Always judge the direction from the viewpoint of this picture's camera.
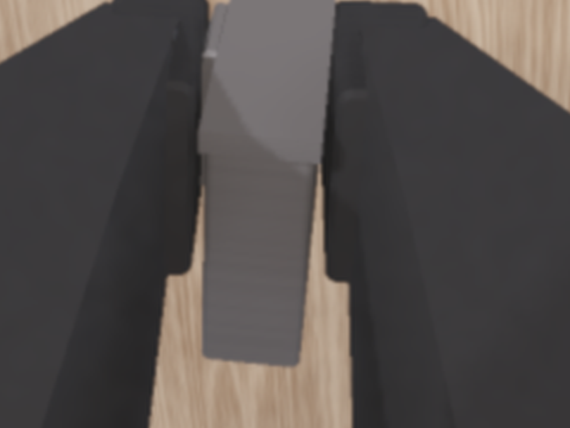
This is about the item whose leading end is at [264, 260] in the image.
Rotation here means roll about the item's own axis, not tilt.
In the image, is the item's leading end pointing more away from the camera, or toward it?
Away
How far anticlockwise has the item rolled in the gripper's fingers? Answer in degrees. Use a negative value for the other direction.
-4
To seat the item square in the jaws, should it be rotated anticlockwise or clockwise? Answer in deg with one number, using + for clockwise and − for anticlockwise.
-4
